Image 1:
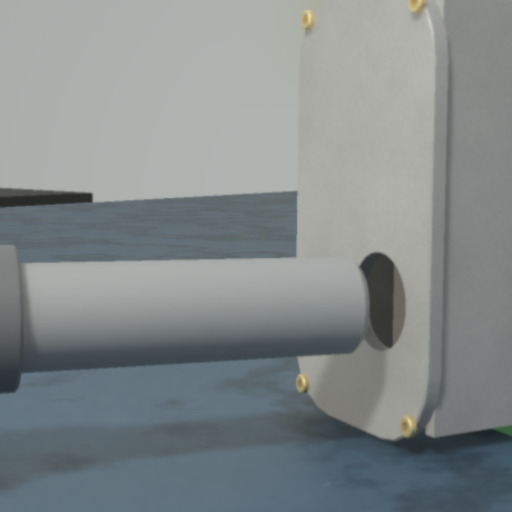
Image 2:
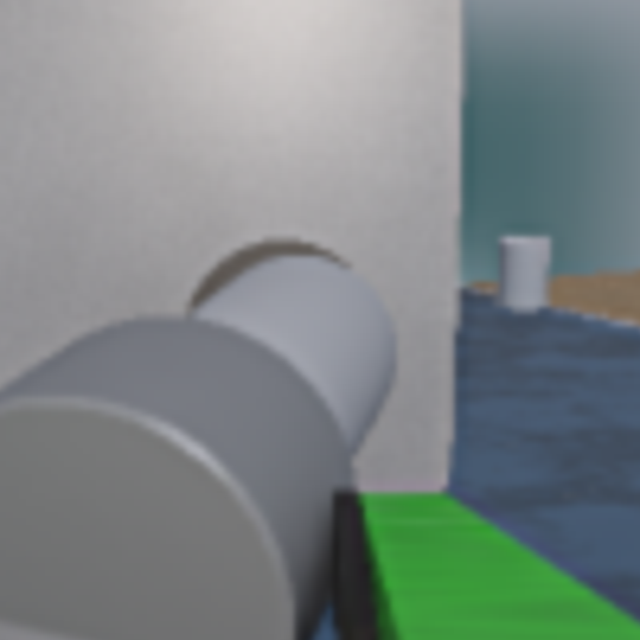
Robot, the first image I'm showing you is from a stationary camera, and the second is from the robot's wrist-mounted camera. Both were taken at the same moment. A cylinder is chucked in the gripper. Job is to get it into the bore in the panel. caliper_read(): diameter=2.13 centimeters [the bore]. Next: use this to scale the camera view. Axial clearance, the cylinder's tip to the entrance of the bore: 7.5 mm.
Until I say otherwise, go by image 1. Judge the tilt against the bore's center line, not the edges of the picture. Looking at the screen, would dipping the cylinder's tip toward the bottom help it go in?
No

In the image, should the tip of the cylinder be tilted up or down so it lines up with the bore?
up

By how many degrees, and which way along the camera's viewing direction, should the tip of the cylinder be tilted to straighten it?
9° away from the camera

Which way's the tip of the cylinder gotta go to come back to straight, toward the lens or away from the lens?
Away

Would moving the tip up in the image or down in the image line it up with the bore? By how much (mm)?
0.3 mm up

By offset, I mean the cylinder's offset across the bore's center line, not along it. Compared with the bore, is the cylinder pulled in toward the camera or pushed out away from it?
Pulled in

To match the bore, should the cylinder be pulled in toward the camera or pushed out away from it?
Pushed out

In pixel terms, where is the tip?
(353, 304)

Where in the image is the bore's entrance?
(378, 301)

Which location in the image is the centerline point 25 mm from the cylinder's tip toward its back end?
(237, 309)

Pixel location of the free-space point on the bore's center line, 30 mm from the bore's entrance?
(251, 310)

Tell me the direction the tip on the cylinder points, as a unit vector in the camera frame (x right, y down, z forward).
[0.91, 0.00, 0.42]

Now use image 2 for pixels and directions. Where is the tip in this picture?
(302, 350)

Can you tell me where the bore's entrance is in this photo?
(282, 339)

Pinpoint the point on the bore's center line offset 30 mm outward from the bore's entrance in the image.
(282, 392)

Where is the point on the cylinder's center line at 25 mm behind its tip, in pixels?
(264, 394)

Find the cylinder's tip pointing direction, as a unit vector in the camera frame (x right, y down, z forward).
[0.16, -0.27, 0.95]

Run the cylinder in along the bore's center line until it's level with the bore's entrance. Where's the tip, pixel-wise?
(301, 338)

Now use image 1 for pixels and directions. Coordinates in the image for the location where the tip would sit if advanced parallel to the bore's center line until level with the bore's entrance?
(383, 302)
